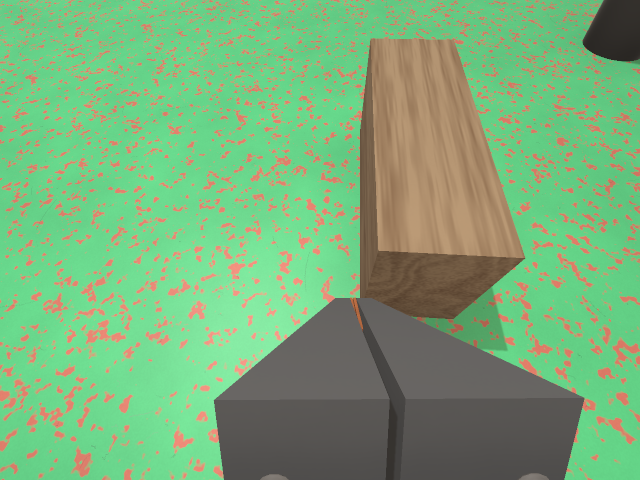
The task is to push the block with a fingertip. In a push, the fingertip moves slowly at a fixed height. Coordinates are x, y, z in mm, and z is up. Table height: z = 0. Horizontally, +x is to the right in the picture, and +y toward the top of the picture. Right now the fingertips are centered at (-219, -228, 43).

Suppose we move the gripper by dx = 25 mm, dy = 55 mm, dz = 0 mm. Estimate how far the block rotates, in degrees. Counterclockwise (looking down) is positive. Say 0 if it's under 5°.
0
